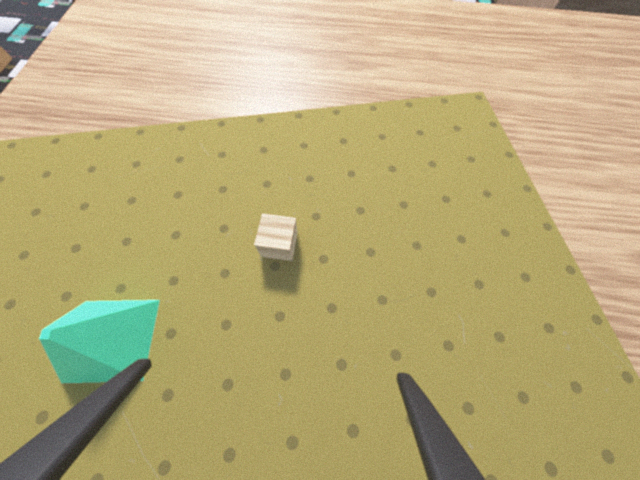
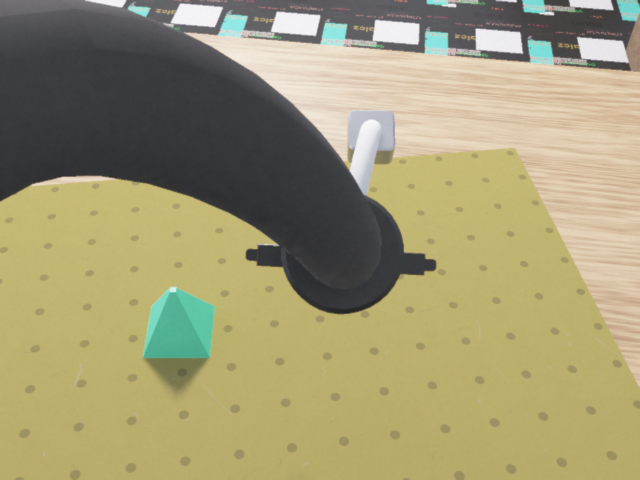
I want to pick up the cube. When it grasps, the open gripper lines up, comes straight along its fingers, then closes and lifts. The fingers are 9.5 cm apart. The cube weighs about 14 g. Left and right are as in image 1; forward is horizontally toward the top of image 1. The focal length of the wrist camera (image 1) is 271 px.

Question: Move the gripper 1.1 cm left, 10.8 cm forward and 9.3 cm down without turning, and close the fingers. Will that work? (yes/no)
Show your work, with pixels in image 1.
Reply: Open fingertips: (228, 222) and (339, 228)
Their height above the table: 2.0 cm
Way in: clear.
The fingers overlap it by 1.3 cm from their tips.
Width at the pads: 2.9 cm
Once gripped, the pads press on it about 5° from head-on.
Weight: about 14 g
Center of mass: (277, 237)
The pads can hold that.
Answer: yes

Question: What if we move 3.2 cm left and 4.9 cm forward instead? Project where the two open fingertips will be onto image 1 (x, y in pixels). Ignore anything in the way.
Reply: (105, 245) and (313, 256)

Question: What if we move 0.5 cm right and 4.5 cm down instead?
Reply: (206, 360) and (382, 370)

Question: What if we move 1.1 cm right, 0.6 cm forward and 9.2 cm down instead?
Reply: (241, 350) and (375, 357)

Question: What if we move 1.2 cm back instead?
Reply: (143, 397) and (400, 411)
